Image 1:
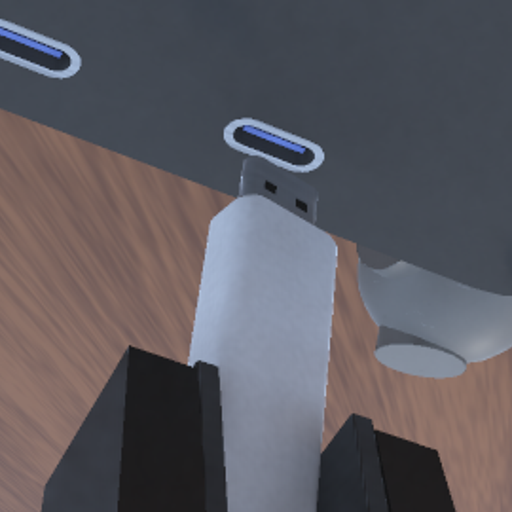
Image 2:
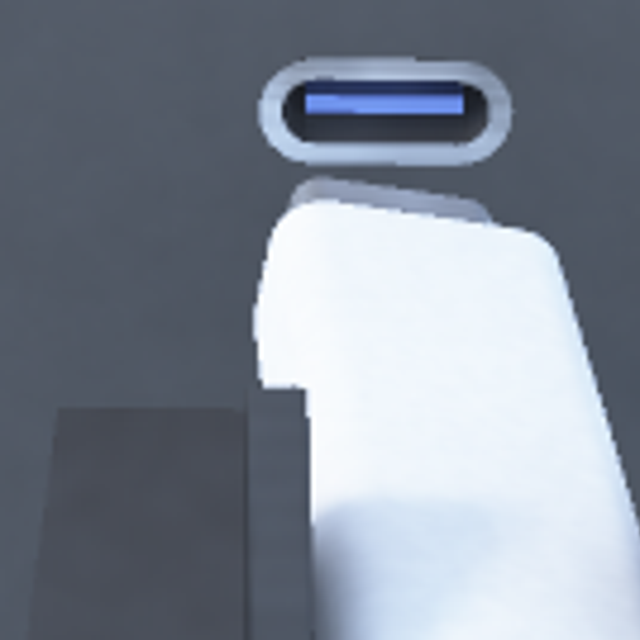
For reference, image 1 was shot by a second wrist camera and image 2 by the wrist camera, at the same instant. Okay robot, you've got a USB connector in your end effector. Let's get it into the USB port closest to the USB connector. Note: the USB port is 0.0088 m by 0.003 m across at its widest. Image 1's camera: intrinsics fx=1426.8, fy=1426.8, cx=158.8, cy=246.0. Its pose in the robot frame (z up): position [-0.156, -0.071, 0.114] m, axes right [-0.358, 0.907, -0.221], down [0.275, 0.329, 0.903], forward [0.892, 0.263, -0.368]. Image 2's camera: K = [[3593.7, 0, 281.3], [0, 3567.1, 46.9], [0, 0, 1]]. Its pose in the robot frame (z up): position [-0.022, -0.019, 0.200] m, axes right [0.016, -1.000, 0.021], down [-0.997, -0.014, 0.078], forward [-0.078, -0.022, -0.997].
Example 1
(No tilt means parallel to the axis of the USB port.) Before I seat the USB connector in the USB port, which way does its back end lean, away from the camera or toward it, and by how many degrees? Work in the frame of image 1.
Toward the camera, by 1.8 degrees.

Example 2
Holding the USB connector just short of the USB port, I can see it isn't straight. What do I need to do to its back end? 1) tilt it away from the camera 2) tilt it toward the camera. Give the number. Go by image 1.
1

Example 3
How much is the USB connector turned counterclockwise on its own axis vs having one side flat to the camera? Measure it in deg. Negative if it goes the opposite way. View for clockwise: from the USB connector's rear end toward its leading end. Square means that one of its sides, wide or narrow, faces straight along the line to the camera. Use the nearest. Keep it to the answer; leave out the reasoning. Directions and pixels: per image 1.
-33.2

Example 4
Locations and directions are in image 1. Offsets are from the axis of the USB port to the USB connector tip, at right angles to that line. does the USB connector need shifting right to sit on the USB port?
no

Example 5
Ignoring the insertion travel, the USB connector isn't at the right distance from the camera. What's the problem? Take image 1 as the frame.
It's too close to the camera.

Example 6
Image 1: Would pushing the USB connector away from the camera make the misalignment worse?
No

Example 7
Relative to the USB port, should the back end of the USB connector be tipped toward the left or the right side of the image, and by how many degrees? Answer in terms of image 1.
Toward the right side, 2.1 degrees

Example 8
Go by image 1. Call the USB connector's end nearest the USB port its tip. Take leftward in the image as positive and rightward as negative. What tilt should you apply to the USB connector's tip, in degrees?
2.1°

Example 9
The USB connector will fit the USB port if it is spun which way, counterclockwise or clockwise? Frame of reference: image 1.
counterclockwise
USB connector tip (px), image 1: [280, 177]
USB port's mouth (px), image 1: [273, 145]
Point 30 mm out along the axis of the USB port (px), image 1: [254, 403]
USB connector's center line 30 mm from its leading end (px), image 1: [249, 444]
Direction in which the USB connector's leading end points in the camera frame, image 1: [0.14, -0.76, 0.64]
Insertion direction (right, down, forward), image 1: [0.10, -0.78, 0.62]
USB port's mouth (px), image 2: [385, 112]
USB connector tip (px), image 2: [390, 213]
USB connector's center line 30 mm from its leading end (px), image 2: [470, 599]
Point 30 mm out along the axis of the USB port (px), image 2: [423, 450]
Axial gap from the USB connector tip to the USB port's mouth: 5.7 mm
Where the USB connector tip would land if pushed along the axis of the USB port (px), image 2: [384, 157]
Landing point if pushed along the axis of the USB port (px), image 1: [284, 133]

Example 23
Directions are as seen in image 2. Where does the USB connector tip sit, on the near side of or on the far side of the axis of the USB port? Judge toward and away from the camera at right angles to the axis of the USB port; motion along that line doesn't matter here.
Far side

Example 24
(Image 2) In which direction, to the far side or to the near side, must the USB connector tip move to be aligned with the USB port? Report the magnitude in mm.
Near side, 2.1 mm
